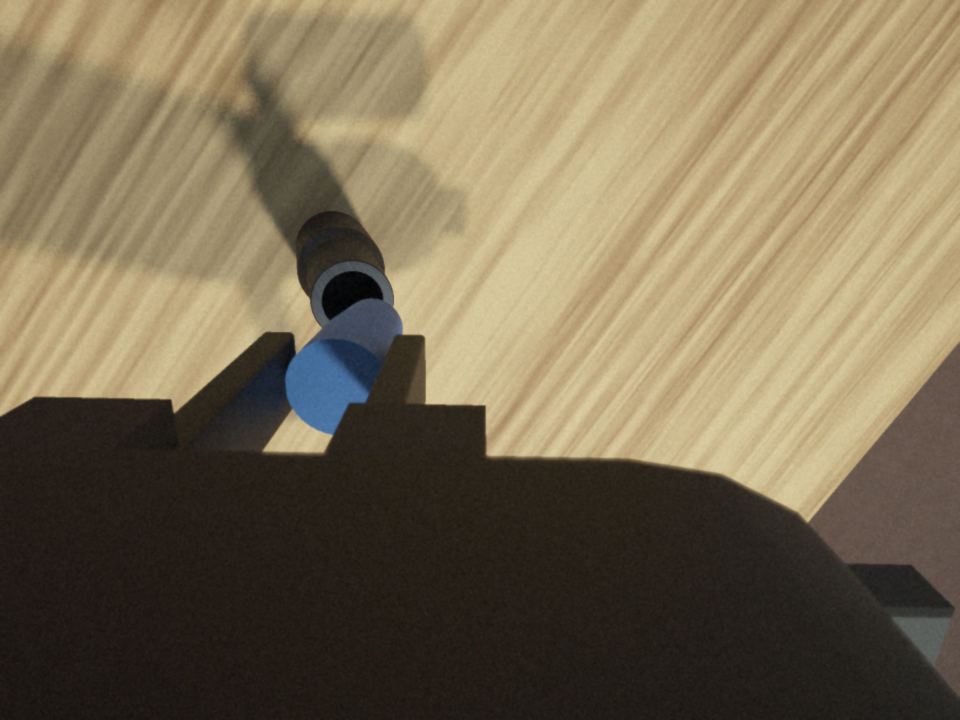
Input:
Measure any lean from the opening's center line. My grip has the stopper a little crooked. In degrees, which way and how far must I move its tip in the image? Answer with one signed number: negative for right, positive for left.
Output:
17°

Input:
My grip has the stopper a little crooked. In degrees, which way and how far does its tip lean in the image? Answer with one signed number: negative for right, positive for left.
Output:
-17°

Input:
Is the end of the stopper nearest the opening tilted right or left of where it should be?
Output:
right

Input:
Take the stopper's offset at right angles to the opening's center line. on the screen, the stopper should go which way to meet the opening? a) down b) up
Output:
a

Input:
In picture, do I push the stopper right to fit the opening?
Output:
No
